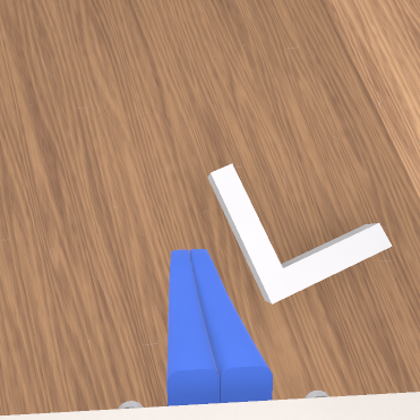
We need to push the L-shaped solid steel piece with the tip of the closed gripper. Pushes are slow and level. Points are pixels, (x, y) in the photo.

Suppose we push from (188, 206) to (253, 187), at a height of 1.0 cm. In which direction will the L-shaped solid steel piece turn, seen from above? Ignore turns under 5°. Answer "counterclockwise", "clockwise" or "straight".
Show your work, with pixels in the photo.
In the photo, it goes mostly right.
The center of mass is at (285, 242).
The push's line passes above the center of mass.
Pushing right, above the center of mass, turns it clockwise.
Answer: clockwise
